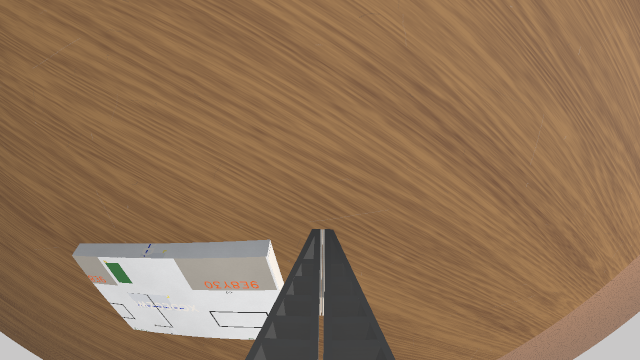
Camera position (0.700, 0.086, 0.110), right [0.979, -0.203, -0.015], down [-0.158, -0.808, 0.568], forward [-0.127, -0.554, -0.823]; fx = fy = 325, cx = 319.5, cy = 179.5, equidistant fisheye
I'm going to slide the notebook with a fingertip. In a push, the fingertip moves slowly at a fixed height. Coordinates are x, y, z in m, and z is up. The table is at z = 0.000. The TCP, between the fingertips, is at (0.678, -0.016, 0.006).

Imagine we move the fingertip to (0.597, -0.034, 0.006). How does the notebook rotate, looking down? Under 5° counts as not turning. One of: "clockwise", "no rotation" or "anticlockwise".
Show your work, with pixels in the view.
The push goes from (322, 239) to (185, 276).
In the view, it goes mostly left.
The center of mass is at (183, 296).
The push's line passes above the center of mass.
Pushing left, above the center of mass, turns it counterclockwise.
Answer: anticlockwise
